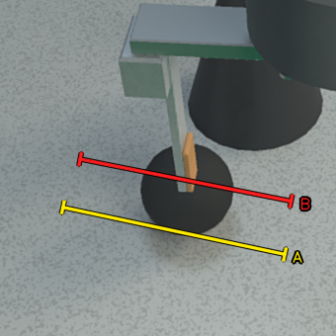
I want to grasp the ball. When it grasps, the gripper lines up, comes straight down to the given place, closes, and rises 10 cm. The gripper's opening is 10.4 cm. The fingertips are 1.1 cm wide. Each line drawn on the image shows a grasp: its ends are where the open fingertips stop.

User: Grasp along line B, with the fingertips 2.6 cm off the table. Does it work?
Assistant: Yes
